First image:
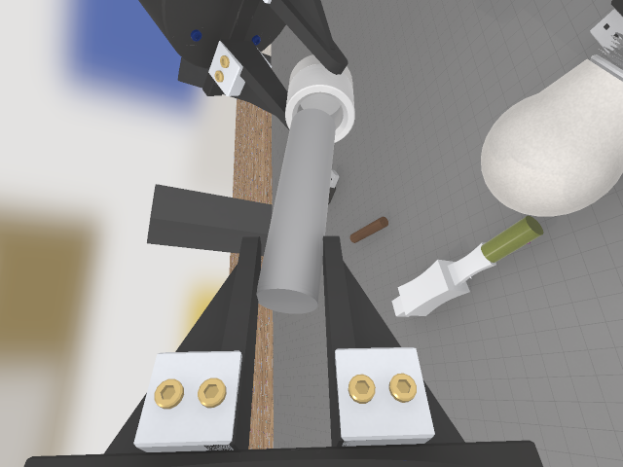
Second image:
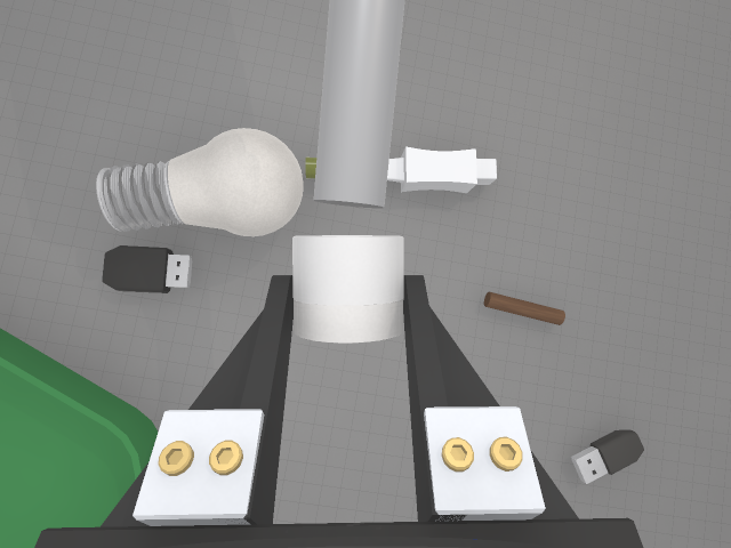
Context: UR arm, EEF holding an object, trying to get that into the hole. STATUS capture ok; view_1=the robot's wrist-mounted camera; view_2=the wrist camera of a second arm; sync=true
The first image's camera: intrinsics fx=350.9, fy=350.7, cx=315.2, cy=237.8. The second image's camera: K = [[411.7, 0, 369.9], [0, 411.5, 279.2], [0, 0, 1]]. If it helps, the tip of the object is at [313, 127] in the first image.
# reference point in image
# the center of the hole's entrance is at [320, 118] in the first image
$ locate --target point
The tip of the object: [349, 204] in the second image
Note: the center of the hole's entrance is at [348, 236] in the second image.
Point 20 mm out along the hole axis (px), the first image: [319, 150]
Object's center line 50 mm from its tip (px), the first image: [296, 235]
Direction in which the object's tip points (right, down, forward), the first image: [0.10, -0.84, 0.54]
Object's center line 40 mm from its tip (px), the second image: [364, 30]
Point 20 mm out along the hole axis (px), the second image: [348, 155]
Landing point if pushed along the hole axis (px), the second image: [349, 236]
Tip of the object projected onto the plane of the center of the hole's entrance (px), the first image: [313, 115]

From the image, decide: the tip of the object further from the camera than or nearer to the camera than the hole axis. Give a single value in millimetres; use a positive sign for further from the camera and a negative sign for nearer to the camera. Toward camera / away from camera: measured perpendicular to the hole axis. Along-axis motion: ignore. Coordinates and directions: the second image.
-2.7

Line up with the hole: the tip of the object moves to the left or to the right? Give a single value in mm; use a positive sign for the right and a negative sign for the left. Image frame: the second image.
-0.2

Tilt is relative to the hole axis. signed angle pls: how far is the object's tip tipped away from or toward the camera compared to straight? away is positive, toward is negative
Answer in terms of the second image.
+2°

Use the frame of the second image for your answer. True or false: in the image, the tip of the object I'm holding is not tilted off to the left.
False
